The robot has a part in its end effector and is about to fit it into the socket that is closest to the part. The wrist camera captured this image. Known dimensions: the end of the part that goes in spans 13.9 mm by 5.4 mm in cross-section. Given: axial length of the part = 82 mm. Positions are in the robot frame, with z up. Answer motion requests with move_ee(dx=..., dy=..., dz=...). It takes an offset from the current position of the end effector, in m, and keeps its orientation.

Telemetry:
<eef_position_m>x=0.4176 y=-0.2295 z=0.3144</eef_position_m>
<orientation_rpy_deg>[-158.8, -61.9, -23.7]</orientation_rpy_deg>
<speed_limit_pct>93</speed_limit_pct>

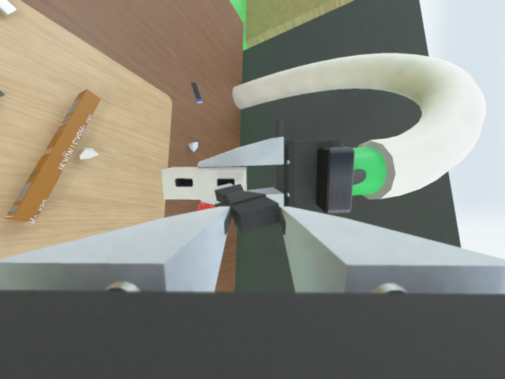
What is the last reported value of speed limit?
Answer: 93%
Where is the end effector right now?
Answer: x=0.4176 y=-0.2295 z=0.3144
